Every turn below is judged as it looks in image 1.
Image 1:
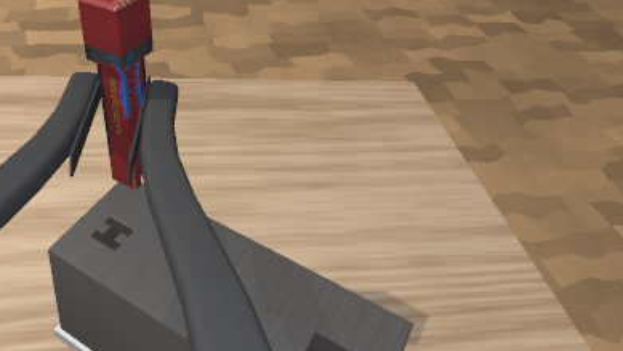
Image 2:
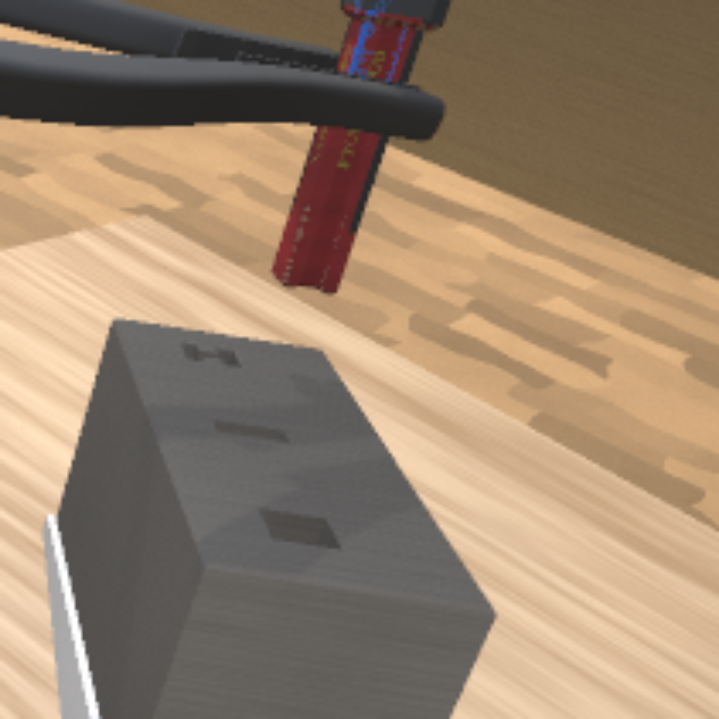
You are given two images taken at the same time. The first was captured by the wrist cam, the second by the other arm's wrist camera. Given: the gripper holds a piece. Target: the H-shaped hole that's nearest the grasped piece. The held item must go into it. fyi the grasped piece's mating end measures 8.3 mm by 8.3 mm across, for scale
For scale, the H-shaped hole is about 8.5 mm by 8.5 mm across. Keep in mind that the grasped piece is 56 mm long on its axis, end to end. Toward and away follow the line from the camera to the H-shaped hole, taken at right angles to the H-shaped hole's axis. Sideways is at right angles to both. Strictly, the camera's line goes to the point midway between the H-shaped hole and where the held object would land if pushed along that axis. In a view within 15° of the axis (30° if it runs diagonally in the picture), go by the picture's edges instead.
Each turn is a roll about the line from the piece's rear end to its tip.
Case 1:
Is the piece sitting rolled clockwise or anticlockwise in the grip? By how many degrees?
31° clockwise
